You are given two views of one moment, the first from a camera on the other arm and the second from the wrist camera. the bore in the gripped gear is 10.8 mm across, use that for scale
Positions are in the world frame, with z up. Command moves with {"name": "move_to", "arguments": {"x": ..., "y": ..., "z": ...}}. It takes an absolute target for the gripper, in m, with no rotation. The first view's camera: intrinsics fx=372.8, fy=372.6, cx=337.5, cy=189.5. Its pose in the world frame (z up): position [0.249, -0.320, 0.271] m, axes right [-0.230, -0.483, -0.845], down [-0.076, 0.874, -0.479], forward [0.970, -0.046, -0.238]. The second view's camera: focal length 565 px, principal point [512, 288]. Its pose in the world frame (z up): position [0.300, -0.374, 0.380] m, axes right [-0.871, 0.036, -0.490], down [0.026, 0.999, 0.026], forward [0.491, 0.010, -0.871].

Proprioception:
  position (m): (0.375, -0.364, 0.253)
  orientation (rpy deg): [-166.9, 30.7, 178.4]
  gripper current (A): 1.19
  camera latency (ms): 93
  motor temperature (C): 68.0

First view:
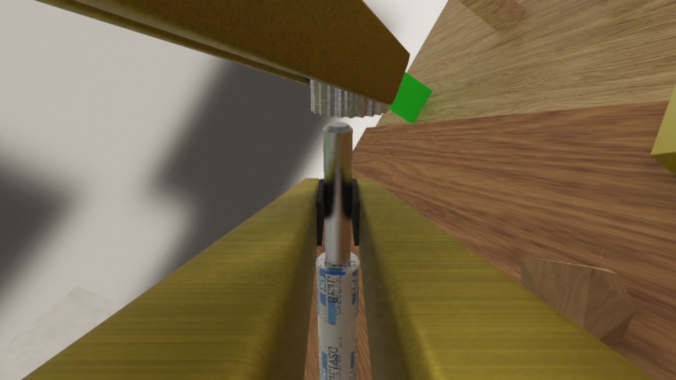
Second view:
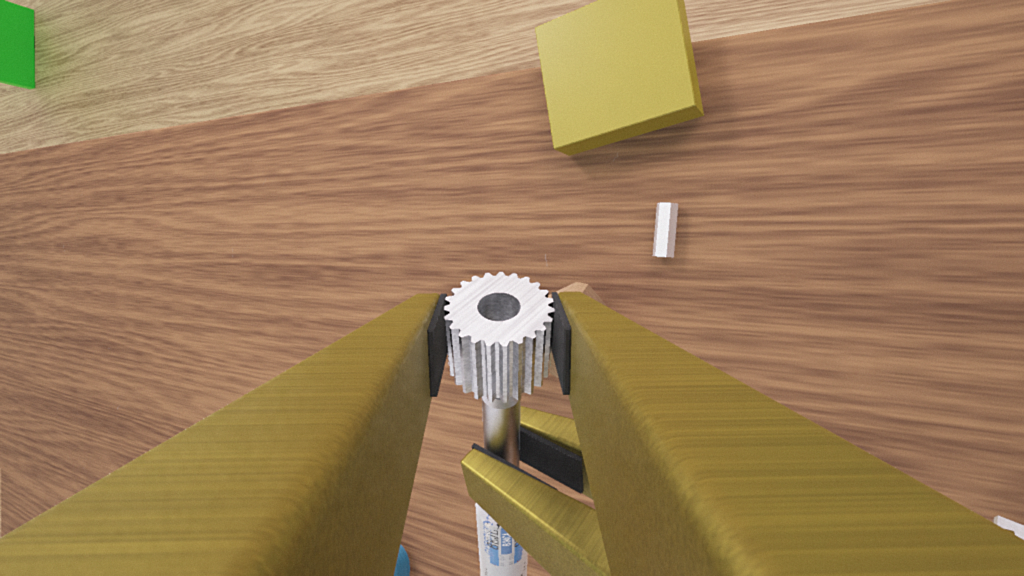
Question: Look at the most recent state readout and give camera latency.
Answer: 93 ms

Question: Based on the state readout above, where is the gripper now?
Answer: (0.375, -0.364, 0.253)

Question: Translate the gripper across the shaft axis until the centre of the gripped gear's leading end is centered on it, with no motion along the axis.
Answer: {"name": "move_to", "arguments": {"x": 0.373, "y": -0.361, "z": 0.257}}
